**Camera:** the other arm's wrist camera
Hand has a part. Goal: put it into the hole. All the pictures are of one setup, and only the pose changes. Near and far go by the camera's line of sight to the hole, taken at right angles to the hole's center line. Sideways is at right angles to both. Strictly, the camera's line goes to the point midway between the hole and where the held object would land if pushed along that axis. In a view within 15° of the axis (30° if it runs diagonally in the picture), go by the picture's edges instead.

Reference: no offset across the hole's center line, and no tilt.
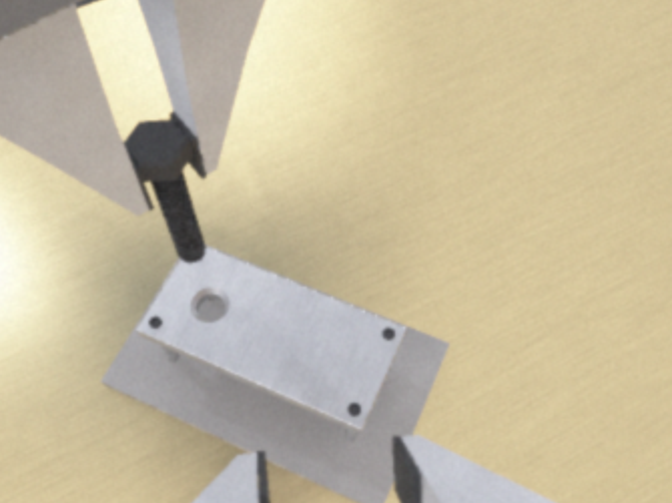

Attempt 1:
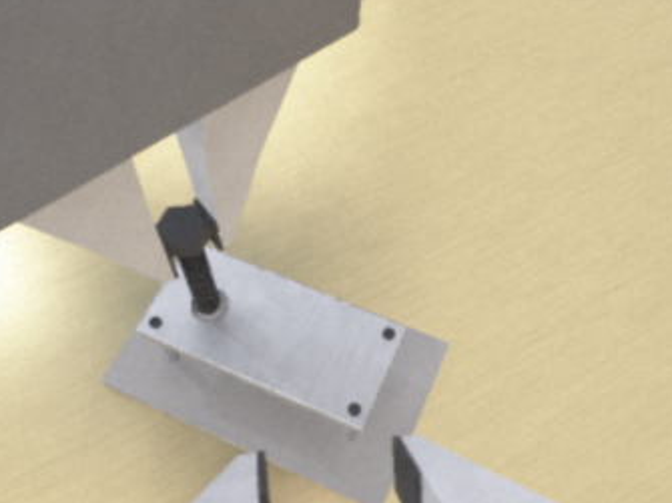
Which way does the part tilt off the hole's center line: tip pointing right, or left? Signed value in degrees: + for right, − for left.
0
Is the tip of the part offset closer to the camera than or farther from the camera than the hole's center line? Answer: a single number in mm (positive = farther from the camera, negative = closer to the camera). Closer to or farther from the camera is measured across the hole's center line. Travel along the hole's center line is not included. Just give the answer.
0
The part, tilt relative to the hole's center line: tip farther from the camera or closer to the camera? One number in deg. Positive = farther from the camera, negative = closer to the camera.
0
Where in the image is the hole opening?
(209, 304)
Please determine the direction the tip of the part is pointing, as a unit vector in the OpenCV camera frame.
[0.01, 0.44, 0.90]
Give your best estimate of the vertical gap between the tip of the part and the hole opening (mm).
1 mm

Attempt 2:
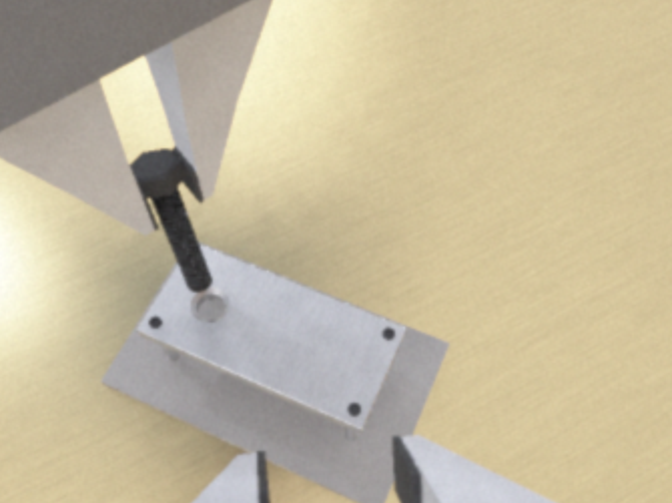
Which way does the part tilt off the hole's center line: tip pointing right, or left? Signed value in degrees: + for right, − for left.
2
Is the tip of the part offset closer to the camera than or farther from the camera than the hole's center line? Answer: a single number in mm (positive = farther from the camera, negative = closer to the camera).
3
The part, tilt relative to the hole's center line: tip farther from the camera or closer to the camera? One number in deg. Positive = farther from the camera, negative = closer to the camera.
-16
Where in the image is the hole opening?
(209, 304)
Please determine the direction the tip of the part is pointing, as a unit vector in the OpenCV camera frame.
[0.14, 0.64, 0.75]
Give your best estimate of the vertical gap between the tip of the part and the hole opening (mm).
13 mm

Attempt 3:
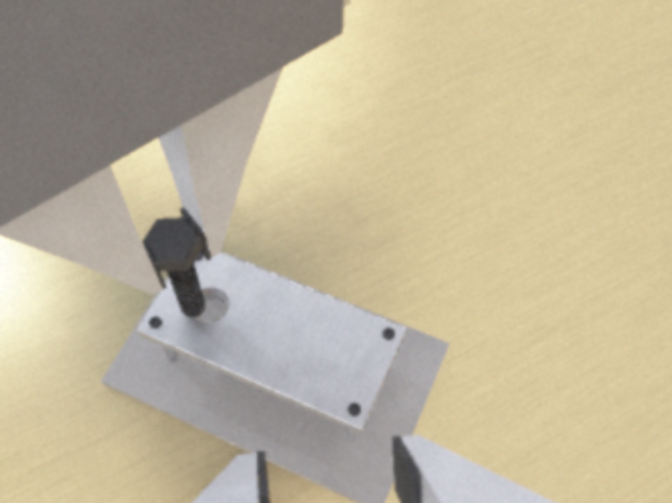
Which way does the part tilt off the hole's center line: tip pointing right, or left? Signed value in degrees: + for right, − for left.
-1
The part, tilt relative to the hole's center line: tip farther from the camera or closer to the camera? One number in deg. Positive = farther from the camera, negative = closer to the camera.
5
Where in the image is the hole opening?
(209, 304)
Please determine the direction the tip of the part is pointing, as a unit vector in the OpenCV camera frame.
[-0.04, 0.38, 0.93]
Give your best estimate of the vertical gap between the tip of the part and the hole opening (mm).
3 mm

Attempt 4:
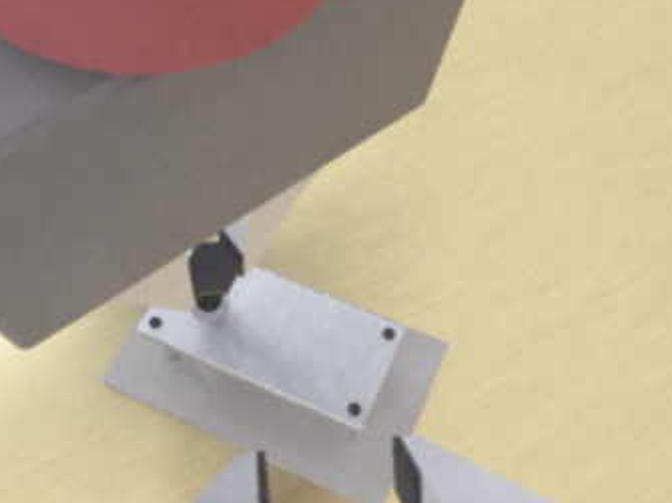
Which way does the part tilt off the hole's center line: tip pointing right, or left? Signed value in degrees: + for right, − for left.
-5
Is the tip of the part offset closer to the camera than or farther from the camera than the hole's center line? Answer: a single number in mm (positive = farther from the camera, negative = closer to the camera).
0
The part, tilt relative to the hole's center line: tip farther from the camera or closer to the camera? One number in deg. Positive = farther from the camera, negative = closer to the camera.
18
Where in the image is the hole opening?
(209, 304)
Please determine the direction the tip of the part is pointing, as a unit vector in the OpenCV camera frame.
[-0.17, 0.18, 0.97]
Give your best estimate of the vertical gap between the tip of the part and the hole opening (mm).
4 mm

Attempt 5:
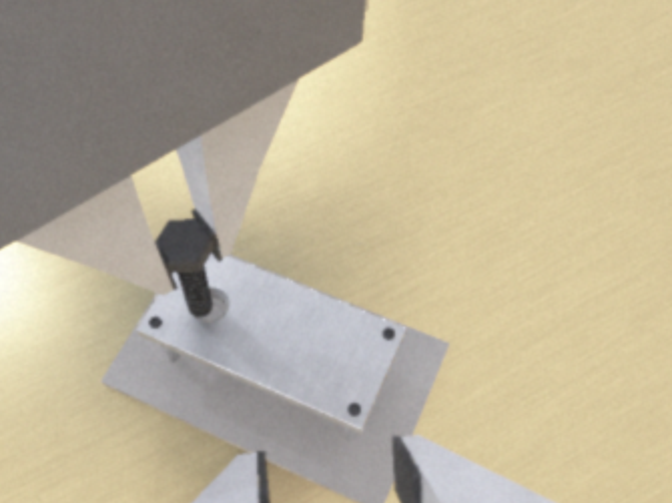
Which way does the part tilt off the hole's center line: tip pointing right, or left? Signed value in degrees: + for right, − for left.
-2
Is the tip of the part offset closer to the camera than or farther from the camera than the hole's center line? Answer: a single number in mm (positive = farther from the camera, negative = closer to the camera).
0
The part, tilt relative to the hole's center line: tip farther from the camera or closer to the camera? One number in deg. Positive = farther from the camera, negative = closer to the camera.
6
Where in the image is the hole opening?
(209, 304)
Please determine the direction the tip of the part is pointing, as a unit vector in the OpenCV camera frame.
[-0.06, 0.36, 0.93]
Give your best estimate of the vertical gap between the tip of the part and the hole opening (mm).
2 mm

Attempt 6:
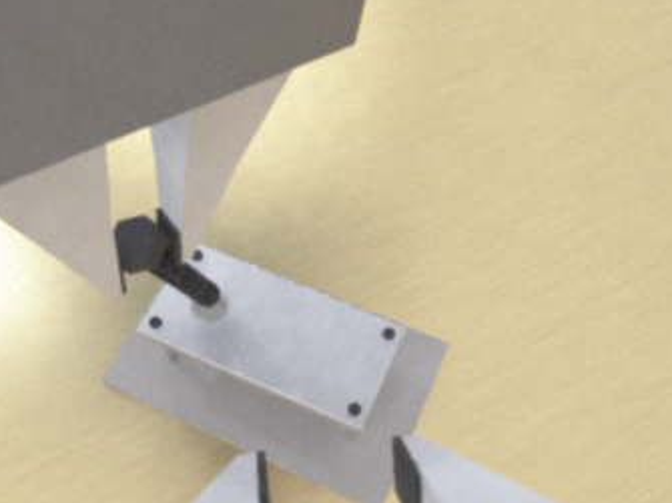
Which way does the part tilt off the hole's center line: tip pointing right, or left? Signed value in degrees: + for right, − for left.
17
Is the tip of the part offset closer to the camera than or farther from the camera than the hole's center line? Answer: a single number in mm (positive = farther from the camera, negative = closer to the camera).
-2
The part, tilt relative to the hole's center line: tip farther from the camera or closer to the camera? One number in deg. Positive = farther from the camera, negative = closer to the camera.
4
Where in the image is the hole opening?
(209, 304)
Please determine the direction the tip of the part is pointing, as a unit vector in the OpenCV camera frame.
[0.27, 0.28, 0.92]
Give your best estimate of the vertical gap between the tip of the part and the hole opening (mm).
11 mm

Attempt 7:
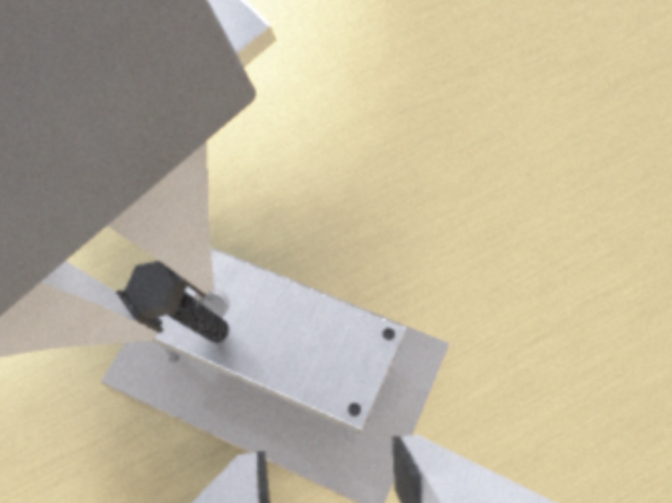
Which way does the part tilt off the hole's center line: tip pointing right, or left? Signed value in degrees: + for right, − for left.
15
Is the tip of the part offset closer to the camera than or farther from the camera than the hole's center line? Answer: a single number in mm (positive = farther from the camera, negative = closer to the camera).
-14
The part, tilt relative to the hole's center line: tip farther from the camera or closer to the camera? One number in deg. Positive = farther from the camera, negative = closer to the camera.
5
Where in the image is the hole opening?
(209, 304)
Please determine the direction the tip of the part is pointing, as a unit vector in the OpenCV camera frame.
[0.23, 0.27, 0.93]
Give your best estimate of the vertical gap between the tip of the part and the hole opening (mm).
6 mm
